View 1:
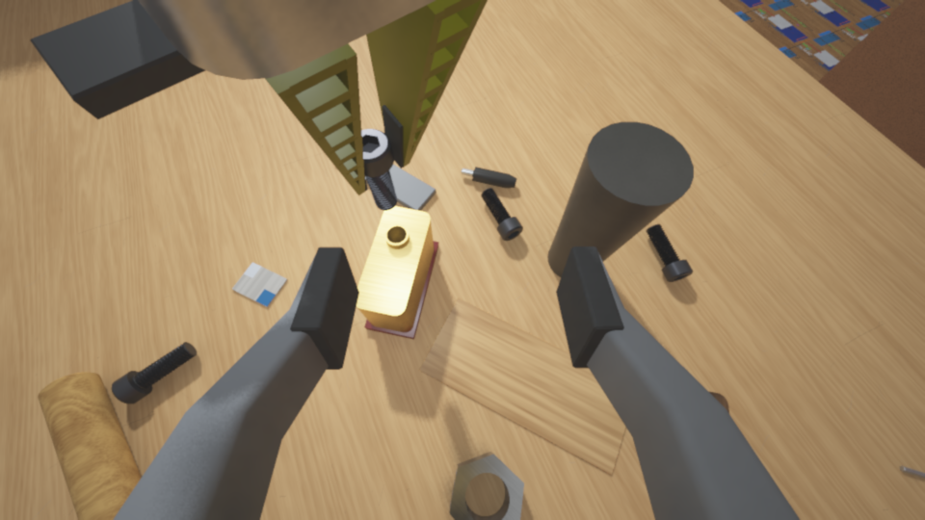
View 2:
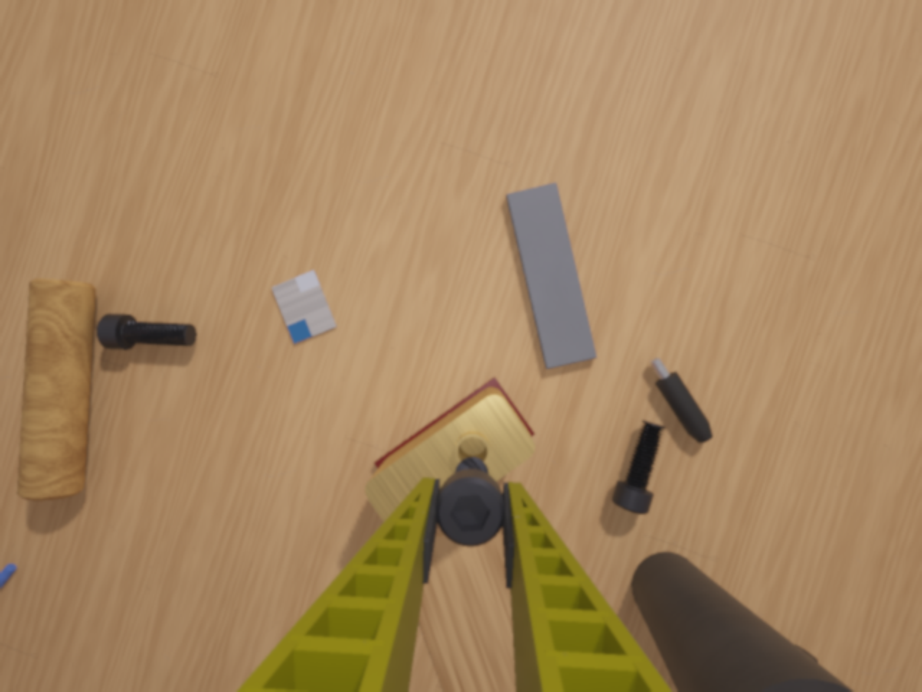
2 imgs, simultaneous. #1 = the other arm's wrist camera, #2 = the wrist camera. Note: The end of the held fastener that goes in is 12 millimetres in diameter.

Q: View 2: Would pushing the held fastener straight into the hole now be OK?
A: Yes. It's lined up and straight, so push it straight in.
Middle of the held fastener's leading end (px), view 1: (386, 201)
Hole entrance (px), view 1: (396, 234)
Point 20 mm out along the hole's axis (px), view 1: (391, 218)
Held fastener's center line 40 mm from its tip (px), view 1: (370, 150)
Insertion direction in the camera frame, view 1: [-0.02, 0.41, 0.91]
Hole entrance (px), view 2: (472, 451)
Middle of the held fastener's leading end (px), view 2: (471, 473)
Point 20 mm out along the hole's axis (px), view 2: (472, 462)
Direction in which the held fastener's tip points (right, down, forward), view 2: [0.03, 0.00, 1.00]
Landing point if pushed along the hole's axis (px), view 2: (472, 452)
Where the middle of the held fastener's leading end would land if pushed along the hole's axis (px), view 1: (396, 234)
